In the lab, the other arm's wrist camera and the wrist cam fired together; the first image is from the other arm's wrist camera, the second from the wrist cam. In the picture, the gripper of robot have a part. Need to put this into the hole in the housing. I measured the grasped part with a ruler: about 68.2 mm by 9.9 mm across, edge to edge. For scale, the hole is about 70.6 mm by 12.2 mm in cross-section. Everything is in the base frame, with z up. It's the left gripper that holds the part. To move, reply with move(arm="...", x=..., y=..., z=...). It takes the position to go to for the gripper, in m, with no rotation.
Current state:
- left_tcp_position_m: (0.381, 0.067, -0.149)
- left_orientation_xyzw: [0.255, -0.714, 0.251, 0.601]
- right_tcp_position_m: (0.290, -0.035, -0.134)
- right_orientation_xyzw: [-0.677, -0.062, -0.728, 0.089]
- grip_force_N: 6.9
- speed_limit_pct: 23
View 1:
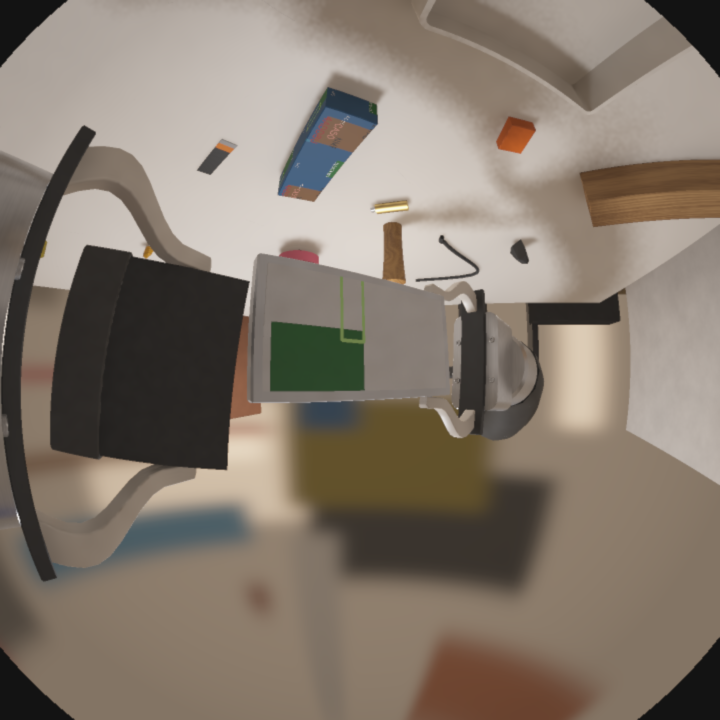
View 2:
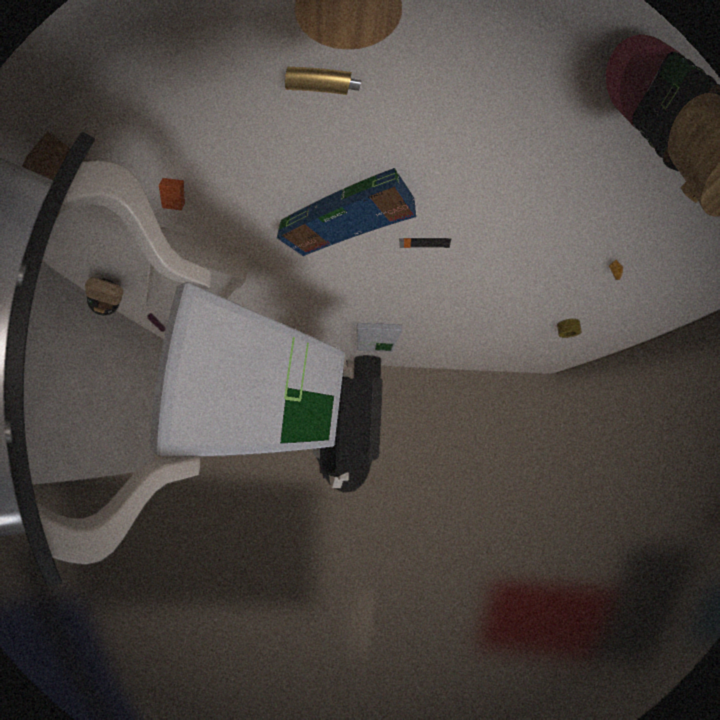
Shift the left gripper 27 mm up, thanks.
move(arm="left", x=0.381, y=0.067, z=-0.122)
